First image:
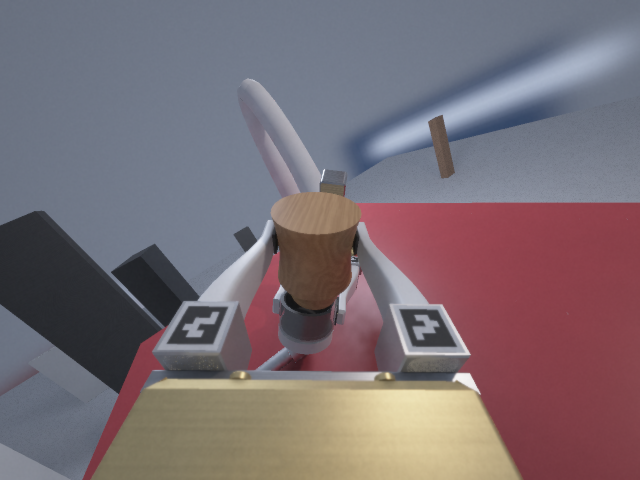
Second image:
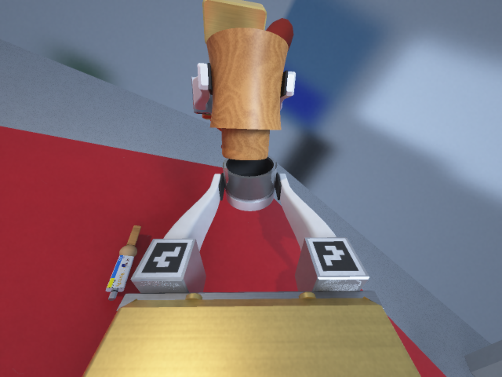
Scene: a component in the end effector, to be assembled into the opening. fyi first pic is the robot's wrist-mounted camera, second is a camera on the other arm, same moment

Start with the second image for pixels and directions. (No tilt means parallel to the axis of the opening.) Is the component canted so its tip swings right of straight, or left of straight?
Left
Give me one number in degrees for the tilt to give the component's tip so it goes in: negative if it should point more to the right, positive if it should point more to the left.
-2°
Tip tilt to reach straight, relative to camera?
18° away from the camera.
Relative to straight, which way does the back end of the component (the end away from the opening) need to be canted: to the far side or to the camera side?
Camera side
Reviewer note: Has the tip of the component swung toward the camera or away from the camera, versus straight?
The tip has swung 18° toward the camera.
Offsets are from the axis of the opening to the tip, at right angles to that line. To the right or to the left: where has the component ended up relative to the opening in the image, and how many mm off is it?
To the left, 3.2 mm
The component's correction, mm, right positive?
3.2 mm
